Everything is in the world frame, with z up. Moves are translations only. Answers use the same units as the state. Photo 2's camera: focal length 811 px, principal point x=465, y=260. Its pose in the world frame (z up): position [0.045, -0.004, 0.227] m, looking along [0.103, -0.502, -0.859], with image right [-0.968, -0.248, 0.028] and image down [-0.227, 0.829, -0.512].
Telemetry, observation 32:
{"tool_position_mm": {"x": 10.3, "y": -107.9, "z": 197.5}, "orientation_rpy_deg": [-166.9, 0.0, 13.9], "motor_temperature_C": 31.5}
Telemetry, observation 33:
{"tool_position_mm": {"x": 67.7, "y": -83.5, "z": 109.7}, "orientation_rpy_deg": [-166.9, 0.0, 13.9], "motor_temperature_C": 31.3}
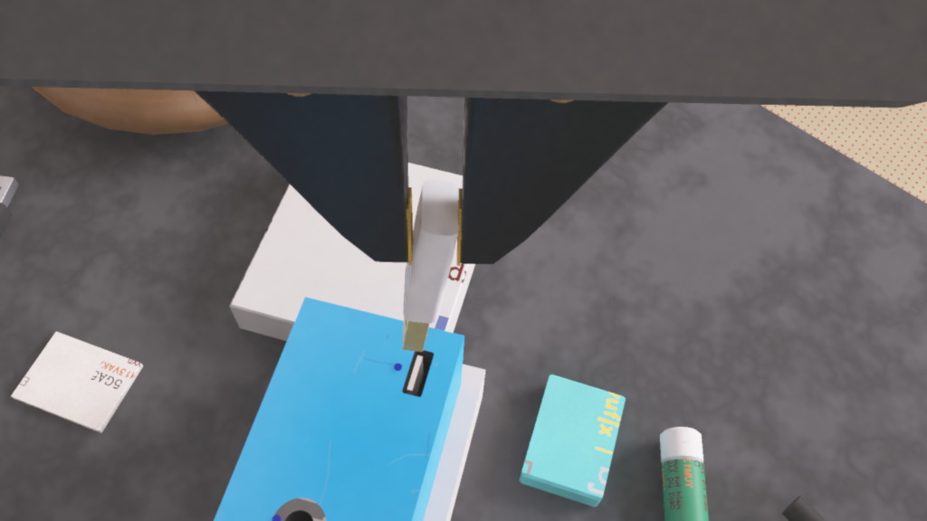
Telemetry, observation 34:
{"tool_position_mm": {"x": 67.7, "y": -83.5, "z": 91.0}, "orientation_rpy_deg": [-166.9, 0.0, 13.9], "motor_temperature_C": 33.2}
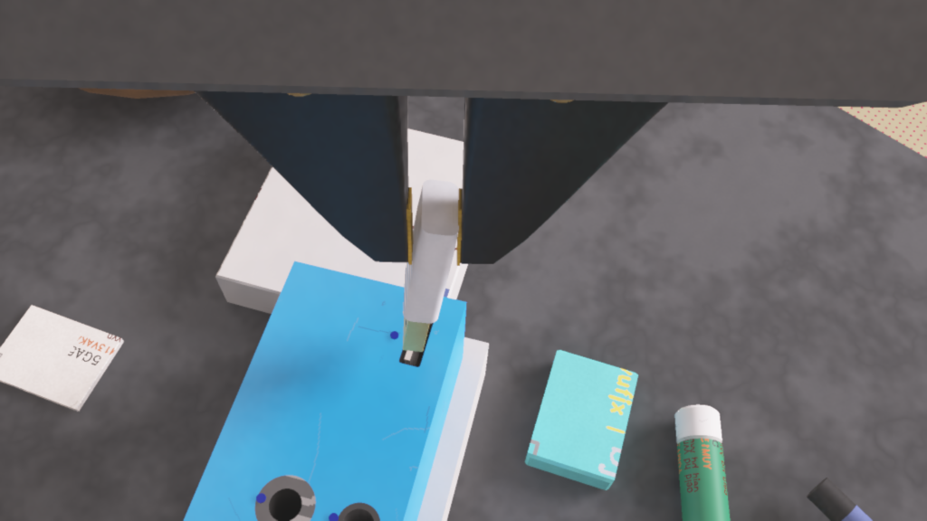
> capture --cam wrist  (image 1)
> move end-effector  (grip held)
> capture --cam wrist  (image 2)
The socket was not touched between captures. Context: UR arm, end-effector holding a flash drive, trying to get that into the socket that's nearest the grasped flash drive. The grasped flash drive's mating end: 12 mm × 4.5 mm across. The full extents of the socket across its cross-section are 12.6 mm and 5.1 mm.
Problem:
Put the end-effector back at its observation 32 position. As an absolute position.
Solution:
{"x": 10.3, "y": -107.9, "z": 197.5}
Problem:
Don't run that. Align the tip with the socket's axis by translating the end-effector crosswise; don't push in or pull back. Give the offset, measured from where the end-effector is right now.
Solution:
{"x": 0.1, "y": -2.0, "z": 0.0}
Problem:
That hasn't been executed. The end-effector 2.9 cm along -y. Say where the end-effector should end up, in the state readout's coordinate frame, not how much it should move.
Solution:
{"x": 67.7, "y": -112.5, "z": 91.0}
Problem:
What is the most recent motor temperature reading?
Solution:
33.2 C
